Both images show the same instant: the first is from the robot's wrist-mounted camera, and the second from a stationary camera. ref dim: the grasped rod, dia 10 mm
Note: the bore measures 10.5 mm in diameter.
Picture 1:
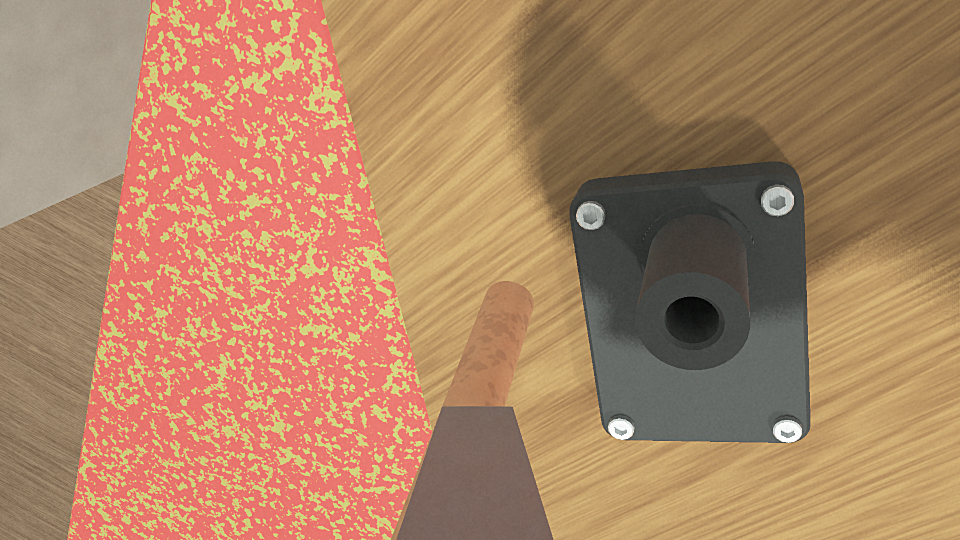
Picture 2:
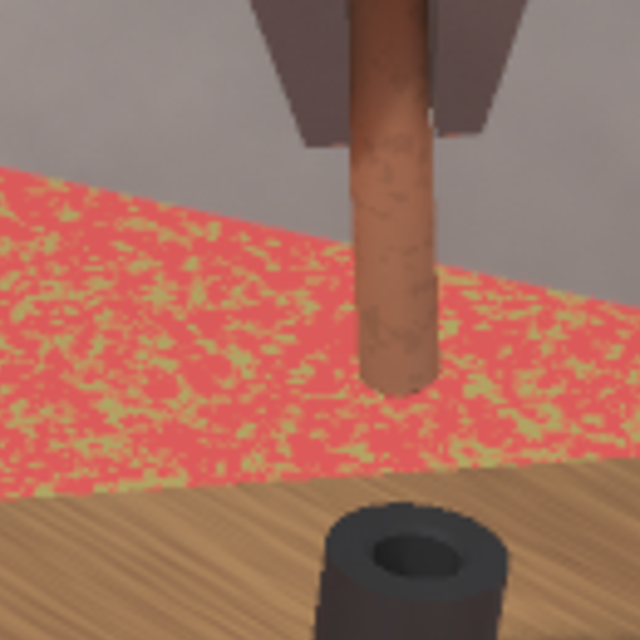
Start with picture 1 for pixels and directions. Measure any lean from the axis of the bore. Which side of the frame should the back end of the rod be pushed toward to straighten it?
Left
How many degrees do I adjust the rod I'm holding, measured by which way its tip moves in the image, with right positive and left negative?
4°
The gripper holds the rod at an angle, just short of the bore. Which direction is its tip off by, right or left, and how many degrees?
Left, 4 degrees
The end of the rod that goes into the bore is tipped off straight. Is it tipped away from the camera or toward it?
toward
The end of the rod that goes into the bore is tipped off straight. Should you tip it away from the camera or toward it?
away
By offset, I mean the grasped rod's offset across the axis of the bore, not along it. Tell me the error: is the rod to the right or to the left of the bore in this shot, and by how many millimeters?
To the left, 35.2 millimeters
